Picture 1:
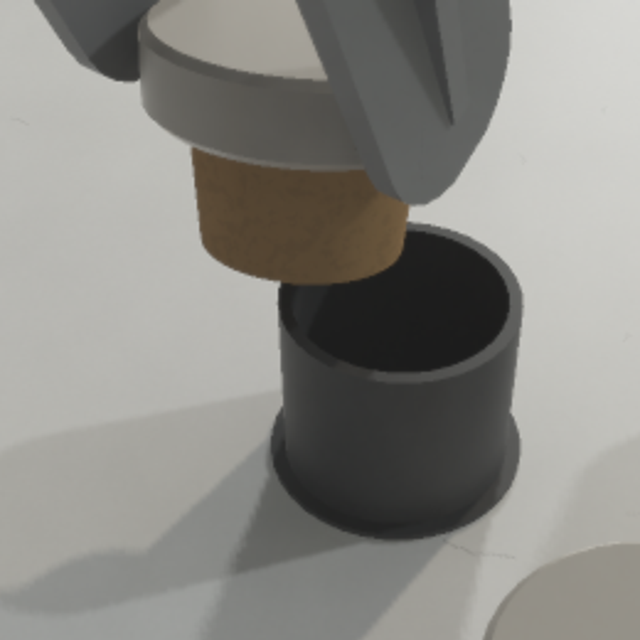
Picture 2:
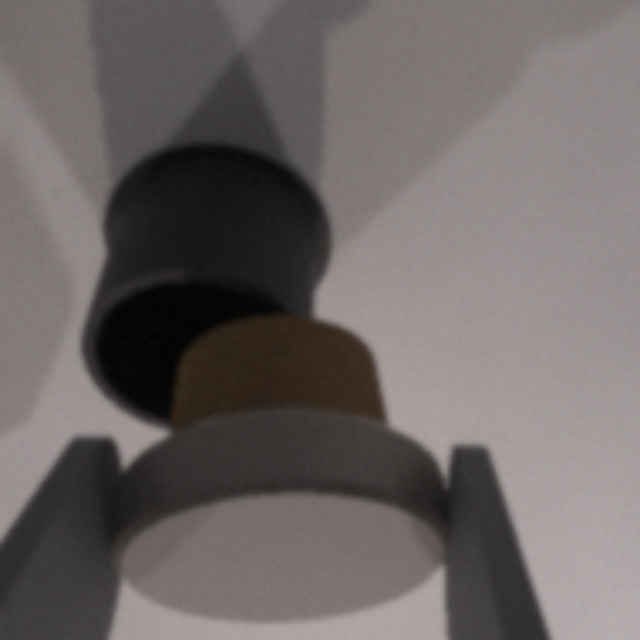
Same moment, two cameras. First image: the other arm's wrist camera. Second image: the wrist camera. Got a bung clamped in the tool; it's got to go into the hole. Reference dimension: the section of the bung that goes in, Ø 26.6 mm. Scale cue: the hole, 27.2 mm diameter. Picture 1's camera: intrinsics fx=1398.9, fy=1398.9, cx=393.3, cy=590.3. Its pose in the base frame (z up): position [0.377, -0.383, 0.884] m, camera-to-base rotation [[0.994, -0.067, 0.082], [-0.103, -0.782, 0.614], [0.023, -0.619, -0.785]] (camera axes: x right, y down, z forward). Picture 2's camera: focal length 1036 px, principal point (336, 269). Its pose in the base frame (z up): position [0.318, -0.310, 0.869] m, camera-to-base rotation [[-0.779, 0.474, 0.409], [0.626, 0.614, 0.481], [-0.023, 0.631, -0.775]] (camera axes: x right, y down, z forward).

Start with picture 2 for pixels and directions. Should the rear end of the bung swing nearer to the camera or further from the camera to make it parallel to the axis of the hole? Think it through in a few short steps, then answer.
If it were straight, the bung would be seen about 45° from end-on
It's seen about 57° from end-on
Its rear end leans 57 - 45 = 12° further from the camera, so its leading end points nearer to the camera
So: nearer
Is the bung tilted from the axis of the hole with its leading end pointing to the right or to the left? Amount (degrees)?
left, 7°
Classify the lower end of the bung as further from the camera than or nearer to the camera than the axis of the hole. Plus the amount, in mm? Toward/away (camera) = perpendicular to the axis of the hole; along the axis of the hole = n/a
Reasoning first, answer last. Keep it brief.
Picture 2: leading end at (278, 372), hole at (196, 359)
Picture 1: leading end at (302, 238), hole at (400, 297)
Let g be the gap along the axis, d the offset away from picture 2's camera, and s the offset to the right in picture 2
s ≈ 10.6 mm
In picture 2 it looks 0.0 mm out along the axis: 0.71 g + 0.71 d - 0.04 s = 0.0
In picture 1 it looks -12.2 mm across the axis (right is positive): 0.65 d - 0.76 s = -12.2
Solving: g = 7.0 mm, d = -6.4 mm
So: nearer, 6.4 mm
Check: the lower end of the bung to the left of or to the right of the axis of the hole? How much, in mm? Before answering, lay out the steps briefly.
Leading end at (278, 372), hole at (196, 359)
Gap along the axis ≈ 6.8 mm
Pushed straight in, it lands at (282, 335)
Its miss has a component of 81.4 px to the right
Scale that way ≈ 7.65 px/mm
Offset = 81.4 / 7.65 = 10.6 mm
So: right, 10.6 mm
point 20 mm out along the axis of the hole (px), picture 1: (405, 159)
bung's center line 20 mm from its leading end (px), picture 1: (307, 71)
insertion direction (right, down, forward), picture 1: [-0.02, 0.62, 0.78]
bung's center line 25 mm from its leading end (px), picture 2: (284, 565)
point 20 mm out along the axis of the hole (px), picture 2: (174, 477)
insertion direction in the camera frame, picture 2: [0.02, -0.63, 0.78]
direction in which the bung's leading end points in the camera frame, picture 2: [-0.06, -0.79, 0.62]
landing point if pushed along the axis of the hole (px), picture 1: (303, 283)
